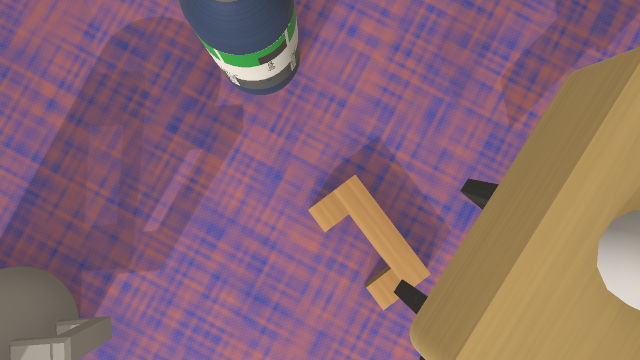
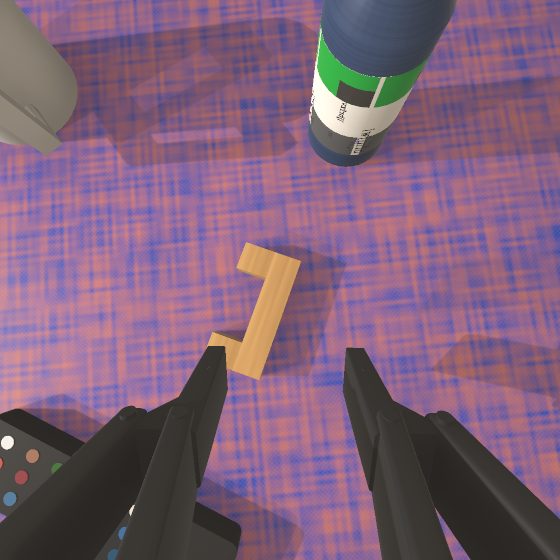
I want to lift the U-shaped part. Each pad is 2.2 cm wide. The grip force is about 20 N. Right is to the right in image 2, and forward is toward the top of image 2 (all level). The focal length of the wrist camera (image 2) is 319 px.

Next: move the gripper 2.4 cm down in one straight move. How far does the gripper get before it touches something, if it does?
All the way

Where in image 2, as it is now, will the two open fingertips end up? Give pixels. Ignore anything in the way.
(235, 361) and (335, 362)
